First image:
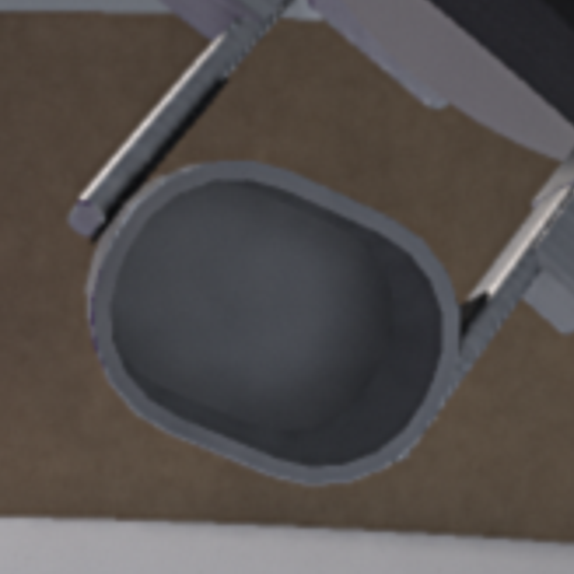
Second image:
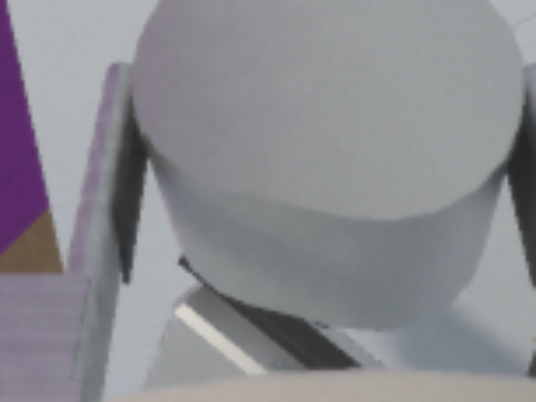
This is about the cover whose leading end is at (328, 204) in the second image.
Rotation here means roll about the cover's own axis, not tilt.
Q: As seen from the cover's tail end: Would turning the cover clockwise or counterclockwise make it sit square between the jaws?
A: Counterclockwise
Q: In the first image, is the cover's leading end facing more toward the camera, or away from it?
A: Toward
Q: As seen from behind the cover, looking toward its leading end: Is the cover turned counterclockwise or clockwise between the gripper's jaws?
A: Clockwise
